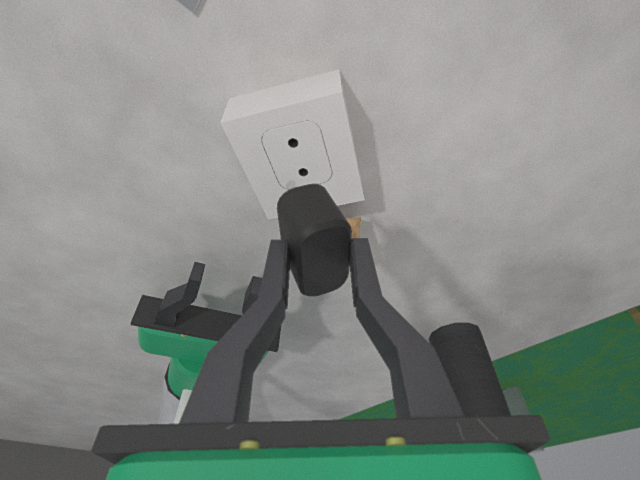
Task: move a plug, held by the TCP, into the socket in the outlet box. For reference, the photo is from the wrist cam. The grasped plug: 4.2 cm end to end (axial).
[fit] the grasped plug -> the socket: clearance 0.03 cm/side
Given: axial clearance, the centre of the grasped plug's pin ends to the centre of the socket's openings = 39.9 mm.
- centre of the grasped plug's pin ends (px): (292, 201)
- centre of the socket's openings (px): (298, 158)
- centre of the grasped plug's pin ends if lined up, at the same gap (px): (296, 206)

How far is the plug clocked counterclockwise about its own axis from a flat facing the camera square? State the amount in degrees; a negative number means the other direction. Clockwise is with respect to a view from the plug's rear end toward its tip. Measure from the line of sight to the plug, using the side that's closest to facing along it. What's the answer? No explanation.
-18.0

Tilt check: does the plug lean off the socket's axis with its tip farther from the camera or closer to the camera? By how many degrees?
farther, 4.3 deg

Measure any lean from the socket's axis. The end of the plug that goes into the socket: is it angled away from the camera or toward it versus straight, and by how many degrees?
Away from the camera, 4.3°

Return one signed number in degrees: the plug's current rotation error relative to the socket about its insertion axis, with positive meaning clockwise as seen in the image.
13.6

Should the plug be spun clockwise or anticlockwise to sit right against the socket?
anticlockwise

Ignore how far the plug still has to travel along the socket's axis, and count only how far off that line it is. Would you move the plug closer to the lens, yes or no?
No

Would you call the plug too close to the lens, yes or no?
Yes

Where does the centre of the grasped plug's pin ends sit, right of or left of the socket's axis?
left

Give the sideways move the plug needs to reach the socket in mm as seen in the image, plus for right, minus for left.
+2.0 mm

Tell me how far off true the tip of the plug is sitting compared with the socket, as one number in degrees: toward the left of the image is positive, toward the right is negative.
19.9°

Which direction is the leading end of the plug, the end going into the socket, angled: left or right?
left
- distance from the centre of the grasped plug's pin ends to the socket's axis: 0.0036 m
